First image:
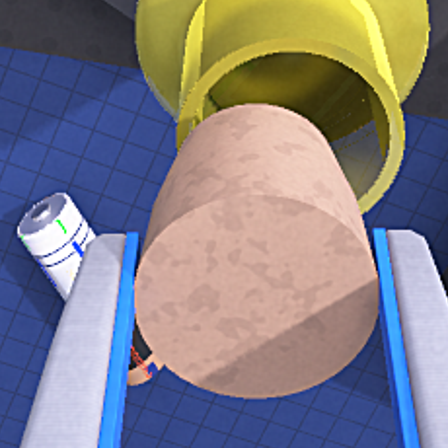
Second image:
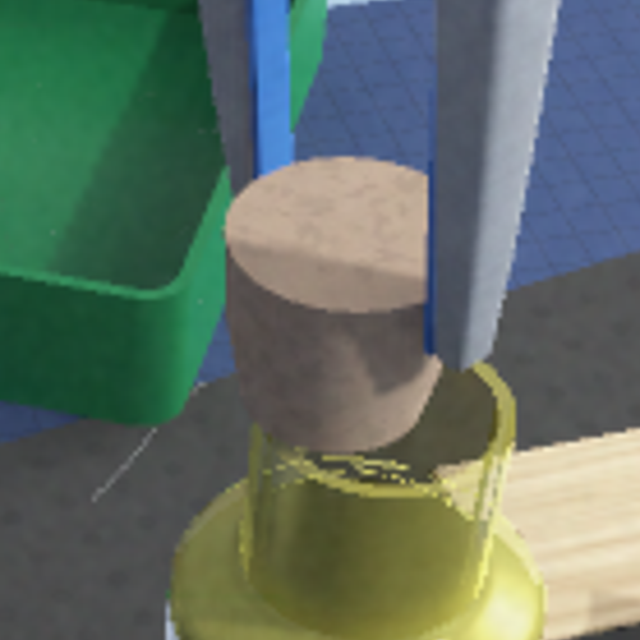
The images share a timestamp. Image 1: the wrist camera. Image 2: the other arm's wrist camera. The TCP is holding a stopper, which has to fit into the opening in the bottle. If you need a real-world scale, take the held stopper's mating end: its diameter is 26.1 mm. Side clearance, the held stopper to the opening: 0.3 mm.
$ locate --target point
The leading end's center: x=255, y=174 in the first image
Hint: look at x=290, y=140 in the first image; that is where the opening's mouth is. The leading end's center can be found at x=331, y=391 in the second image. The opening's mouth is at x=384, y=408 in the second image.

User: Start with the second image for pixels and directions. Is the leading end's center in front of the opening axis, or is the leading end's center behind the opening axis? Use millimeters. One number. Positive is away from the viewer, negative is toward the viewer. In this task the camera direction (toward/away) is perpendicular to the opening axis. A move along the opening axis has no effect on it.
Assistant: 0.3
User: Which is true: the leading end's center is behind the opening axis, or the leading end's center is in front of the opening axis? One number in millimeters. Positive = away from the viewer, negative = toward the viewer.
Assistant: 0.3
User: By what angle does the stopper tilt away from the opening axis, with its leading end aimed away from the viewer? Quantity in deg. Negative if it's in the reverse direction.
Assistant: 0
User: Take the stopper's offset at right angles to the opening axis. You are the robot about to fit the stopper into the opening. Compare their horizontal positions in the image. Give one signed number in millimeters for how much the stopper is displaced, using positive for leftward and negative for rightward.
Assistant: +6.4 mm
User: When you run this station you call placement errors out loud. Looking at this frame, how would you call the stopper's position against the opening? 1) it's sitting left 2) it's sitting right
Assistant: 1
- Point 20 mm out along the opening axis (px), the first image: x=298, y=240
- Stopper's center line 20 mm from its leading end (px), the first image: x=256, y=281
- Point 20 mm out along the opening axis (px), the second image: x=405, y=271
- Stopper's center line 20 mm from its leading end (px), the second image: x=348, y=254
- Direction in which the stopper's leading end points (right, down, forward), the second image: [0.04, 0.66, 0.75]
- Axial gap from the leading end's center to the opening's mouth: 1.4 mm
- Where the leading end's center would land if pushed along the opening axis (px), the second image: x=330, y=400
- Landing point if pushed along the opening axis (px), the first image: x=255, y=168
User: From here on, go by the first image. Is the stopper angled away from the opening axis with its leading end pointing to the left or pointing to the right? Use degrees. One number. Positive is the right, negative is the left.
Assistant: 0
